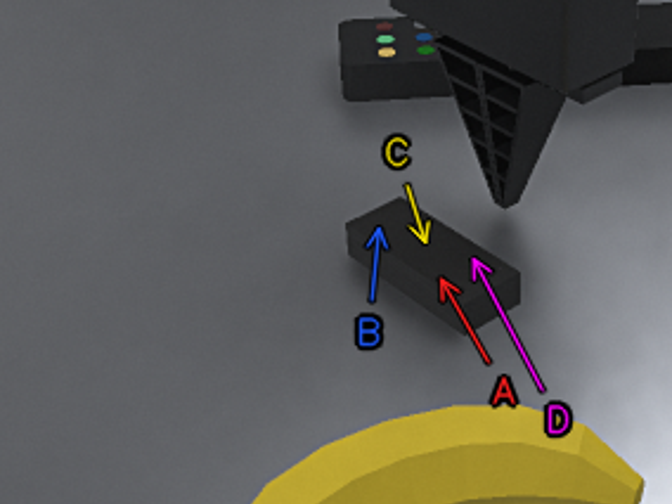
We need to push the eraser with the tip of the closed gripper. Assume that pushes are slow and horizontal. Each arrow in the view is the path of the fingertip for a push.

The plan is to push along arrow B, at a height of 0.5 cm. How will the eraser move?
It slides, and turns clockwise by about 25° (seen from above).

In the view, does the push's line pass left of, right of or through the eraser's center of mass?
Left of it

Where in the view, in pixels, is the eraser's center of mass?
(431, 262)

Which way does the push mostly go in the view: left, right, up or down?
up
